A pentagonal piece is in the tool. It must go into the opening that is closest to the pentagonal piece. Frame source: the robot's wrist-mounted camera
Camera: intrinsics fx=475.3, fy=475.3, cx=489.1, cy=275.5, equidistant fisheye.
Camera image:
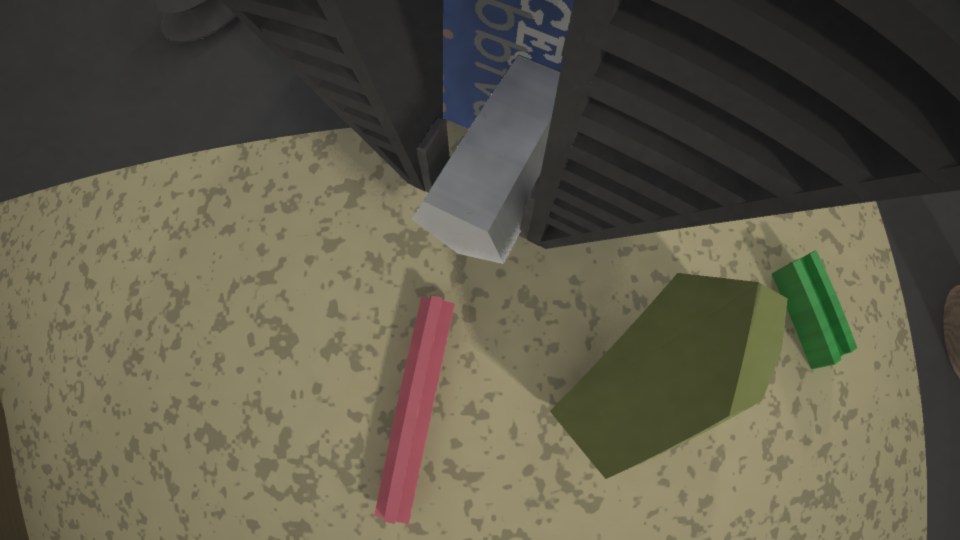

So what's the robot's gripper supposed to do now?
It's lined up and straight, so slide it straight in.
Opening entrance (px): (540, 91)
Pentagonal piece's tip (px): (540, 91)
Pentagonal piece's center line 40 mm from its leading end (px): (465, 219)
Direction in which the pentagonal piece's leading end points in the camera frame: [0.45, -0.85, 0.27]
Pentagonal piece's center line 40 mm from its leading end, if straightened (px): (465, 219)
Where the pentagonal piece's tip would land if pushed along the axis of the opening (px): (540, 91)
